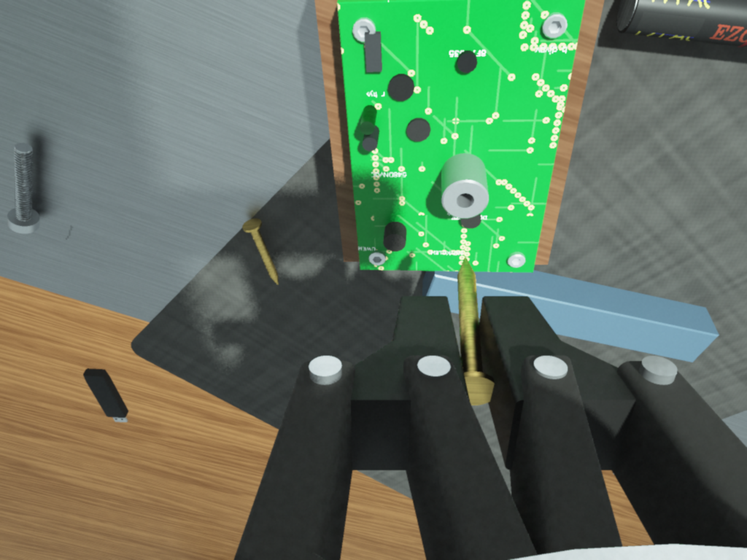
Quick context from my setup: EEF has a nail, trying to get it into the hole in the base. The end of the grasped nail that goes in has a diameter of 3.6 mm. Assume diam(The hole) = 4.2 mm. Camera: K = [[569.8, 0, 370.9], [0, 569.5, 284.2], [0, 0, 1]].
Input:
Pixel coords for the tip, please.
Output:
(465, 258)

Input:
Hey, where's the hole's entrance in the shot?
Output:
(465, 200)

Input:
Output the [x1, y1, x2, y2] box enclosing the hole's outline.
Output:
[456, 193, 474, 207]

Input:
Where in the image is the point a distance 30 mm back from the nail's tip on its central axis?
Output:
(472, 374)

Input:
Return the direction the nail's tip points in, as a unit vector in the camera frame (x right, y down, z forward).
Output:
[0.08, -0.68, 0.72]

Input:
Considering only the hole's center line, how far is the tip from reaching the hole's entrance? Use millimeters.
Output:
23.6 mm

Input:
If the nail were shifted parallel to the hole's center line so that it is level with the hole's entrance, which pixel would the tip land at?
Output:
(461, 193)

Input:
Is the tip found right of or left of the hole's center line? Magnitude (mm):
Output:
left, 0.7 mm

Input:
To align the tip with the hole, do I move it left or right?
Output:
right

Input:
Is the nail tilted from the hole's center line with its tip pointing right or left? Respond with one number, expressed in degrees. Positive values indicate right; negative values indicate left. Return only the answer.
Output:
0

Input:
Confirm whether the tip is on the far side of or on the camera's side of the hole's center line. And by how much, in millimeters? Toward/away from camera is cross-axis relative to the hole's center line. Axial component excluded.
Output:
camera's side, 2.1 mm

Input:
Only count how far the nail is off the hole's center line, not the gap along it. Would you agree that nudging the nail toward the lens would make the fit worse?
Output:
Yes

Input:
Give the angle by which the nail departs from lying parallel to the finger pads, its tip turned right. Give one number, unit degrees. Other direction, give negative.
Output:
5

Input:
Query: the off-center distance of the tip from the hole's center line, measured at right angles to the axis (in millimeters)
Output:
2.3 mm

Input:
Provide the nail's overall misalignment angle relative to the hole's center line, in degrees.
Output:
0°
